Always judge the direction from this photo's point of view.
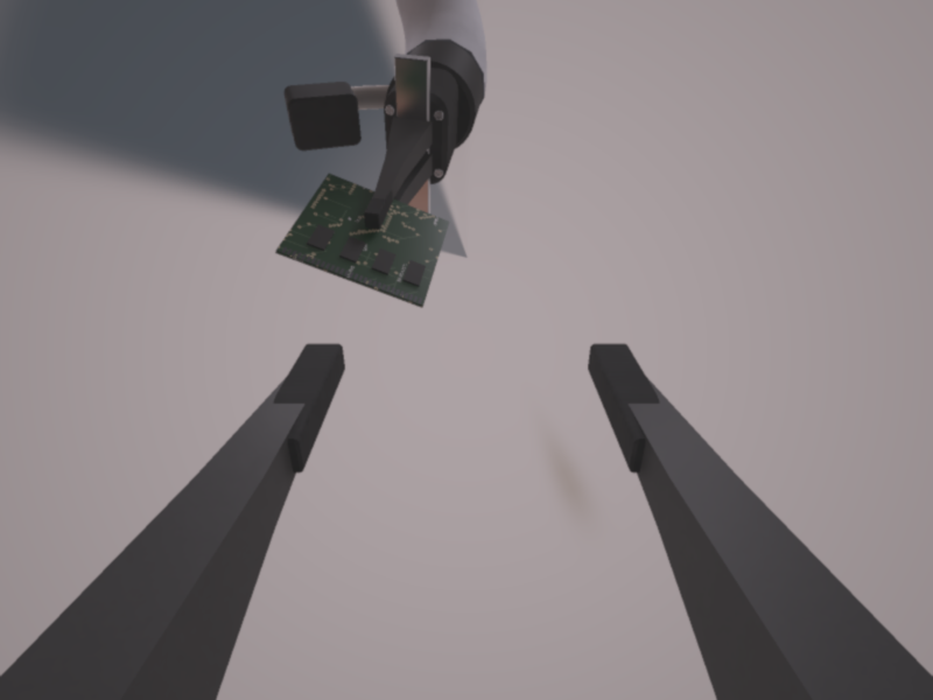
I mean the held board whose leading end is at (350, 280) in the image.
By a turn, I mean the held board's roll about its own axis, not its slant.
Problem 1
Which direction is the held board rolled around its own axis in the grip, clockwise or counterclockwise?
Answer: clockwise
